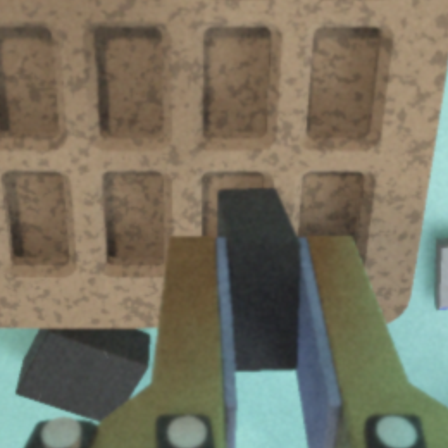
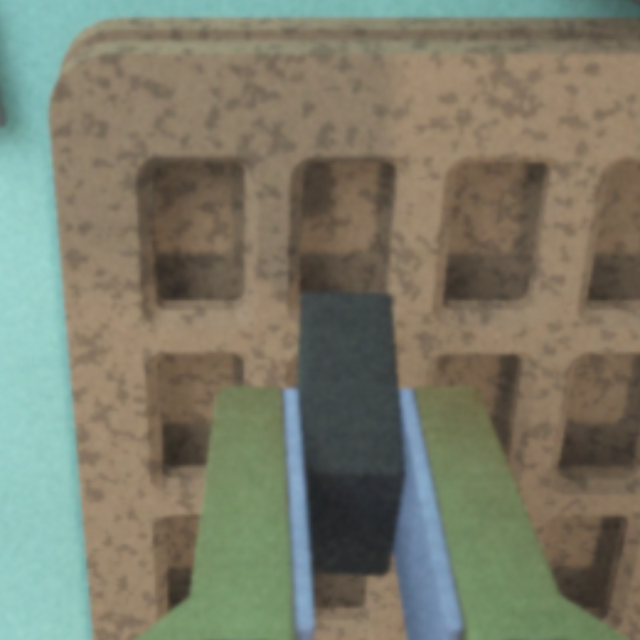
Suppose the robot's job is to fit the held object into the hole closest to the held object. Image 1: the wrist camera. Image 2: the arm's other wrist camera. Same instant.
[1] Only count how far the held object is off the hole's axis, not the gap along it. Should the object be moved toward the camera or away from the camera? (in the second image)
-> toward the camera
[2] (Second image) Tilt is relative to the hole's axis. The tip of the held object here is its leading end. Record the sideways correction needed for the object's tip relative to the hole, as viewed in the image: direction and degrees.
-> Left, 5°
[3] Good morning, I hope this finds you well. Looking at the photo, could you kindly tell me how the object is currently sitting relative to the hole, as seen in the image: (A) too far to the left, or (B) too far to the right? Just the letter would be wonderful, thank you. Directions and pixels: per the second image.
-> A
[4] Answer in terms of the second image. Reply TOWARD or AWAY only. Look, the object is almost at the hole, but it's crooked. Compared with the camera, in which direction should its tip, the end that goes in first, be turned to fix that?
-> AWAY
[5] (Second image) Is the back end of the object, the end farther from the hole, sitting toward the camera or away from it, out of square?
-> Away from it
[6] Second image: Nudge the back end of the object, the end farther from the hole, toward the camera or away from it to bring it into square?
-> Toward the camera
